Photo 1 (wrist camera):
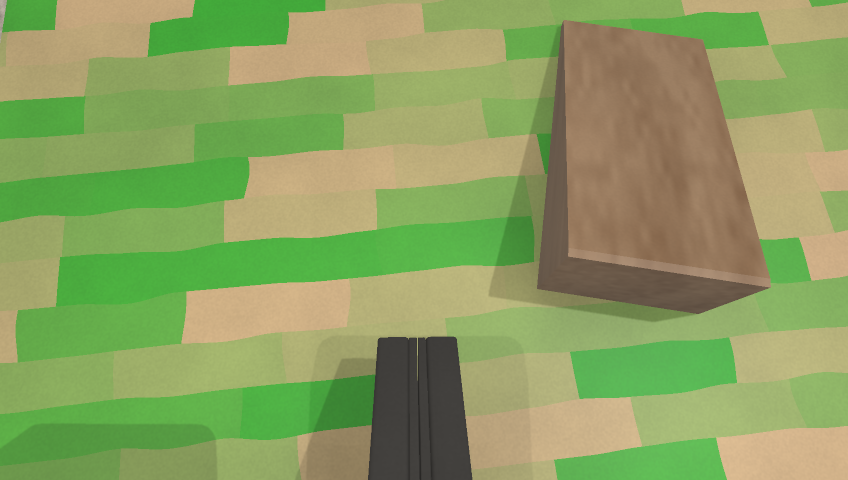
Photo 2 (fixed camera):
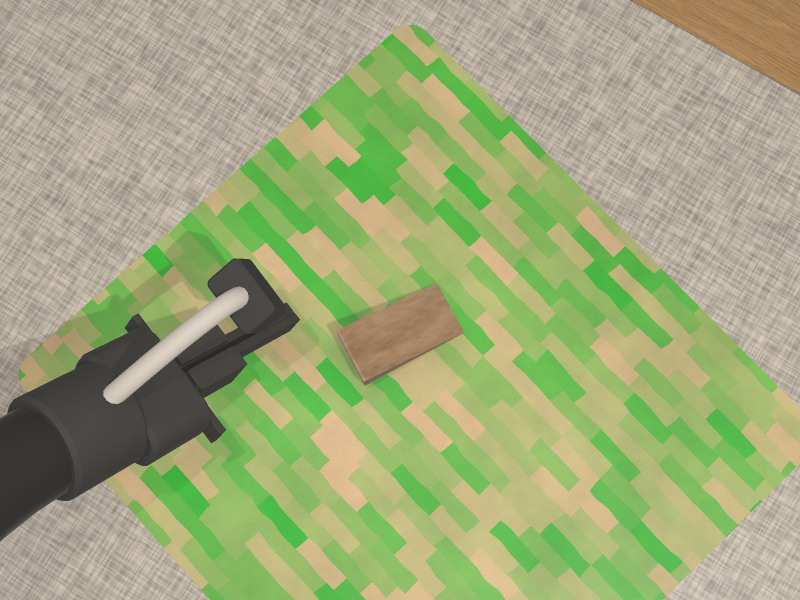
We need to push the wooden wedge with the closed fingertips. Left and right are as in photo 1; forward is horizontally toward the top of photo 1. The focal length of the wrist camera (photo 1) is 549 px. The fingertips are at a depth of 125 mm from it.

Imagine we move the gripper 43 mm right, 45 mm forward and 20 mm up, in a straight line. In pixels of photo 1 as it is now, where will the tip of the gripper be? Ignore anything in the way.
(615, 147)

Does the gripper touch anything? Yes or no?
Yes
